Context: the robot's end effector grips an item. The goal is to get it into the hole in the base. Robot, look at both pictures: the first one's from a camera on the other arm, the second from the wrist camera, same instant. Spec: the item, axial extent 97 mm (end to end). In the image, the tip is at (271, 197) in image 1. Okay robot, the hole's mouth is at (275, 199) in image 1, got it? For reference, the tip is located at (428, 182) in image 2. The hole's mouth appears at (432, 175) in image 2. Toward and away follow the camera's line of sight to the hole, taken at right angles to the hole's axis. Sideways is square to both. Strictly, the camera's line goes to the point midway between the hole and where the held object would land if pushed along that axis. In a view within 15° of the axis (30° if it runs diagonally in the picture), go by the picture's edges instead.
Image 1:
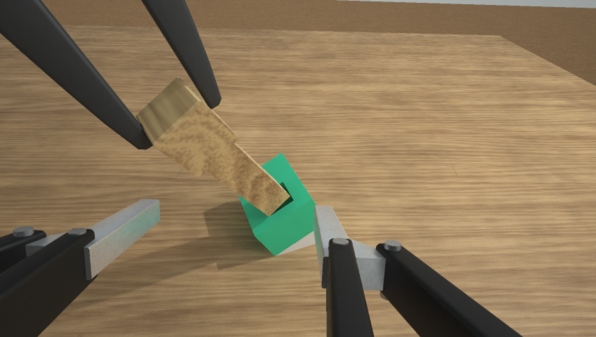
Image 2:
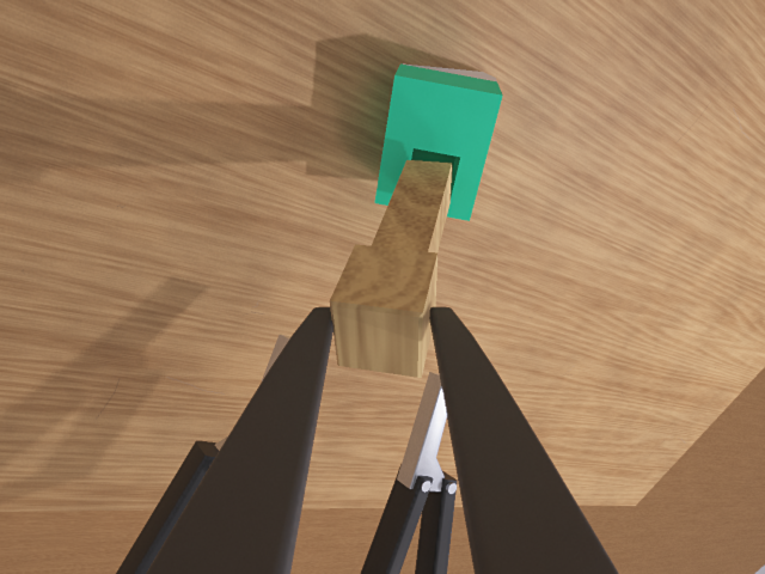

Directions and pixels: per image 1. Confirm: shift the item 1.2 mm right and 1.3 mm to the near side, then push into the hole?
Not yet. That move goes the wrong way. Tilt the item's tail end 7 degrees right and 9 degrees to the far side, pivoting on its tip. Roll it 9 degrees clockwise, as seen from its tail end. Move the item 1.2 mm right and 1.3 mm to the far side. Then guide it straight in.
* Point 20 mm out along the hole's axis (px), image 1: (261, 181)
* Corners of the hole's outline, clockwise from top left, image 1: (258, 197), (282, 181), (293, 200), (267, 217)
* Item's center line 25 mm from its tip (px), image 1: (252, 181)
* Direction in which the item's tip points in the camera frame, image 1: [0.40, 0.46, 0.80]
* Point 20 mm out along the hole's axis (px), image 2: (430, 192)
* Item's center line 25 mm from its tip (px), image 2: (418, 212)
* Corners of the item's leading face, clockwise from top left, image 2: (406, 160), (451, 163), (449, 203), (406, 199)
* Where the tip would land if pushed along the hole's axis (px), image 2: (429, 178)
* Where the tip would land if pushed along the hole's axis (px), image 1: (275, 201)
